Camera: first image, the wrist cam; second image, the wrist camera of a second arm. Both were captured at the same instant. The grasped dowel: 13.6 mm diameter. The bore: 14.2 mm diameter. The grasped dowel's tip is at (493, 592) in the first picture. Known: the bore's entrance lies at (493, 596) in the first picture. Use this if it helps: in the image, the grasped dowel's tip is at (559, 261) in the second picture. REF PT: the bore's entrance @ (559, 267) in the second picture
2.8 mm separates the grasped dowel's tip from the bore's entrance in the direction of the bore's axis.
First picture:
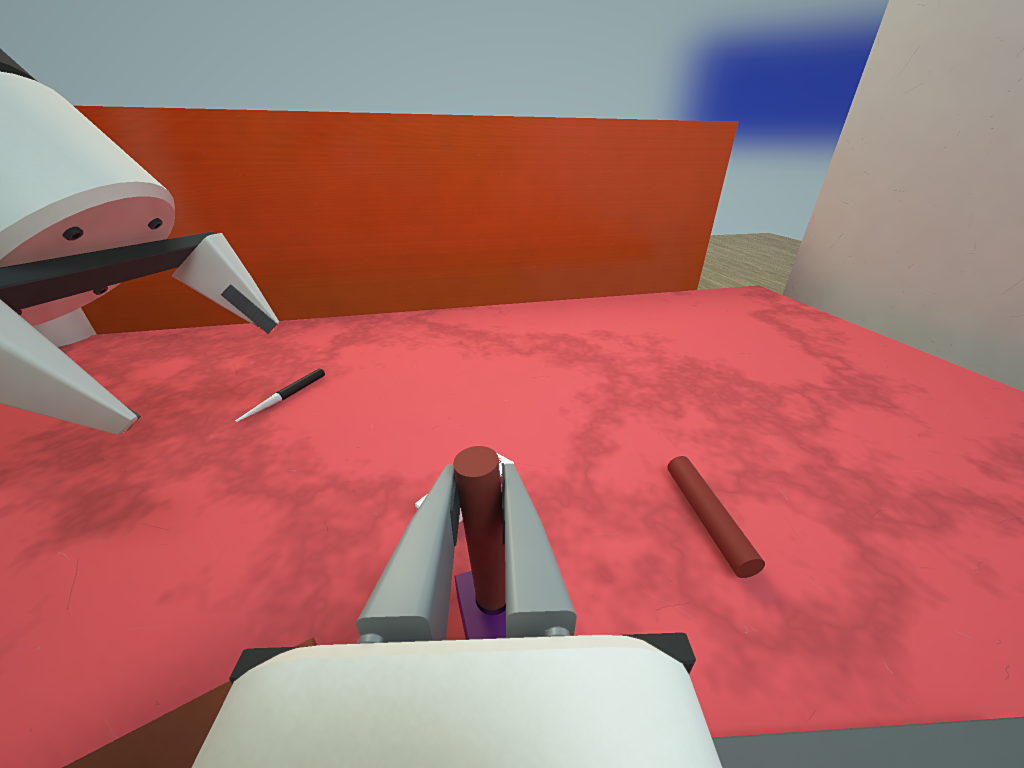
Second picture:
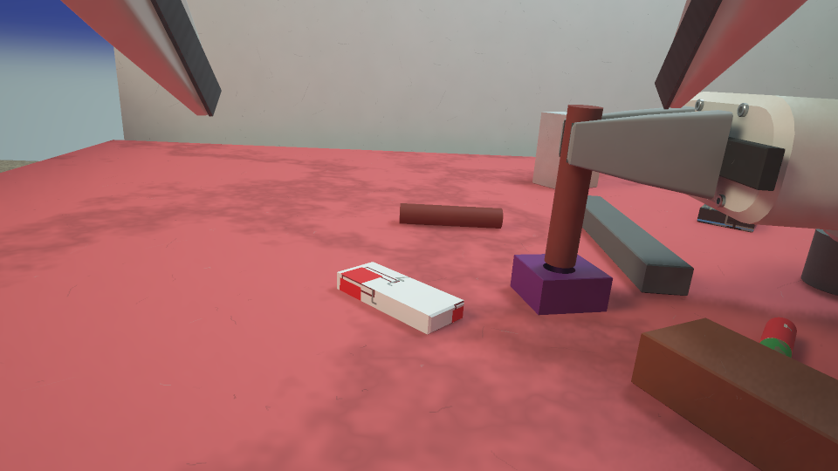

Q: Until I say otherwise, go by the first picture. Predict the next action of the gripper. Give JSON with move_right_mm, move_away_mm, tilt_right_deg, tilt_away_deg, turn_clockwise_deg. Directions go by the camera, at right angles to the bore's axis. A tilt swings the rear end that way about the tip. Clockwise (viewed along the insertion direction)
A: {"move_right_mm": 0.0, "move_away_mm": -0.1, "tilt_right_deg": 3, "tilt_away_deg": 0, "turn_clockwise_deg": 0}
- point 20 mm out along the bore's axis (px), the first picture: (492, 565)
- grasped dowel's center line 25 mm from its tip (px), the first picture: (487, 551)
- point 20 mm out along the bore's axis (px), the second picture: (565, 224)
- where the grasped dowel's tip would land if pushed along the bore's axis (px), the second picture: (558, 267)
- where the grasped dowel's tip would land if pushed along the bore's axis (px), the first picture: (493, 596)
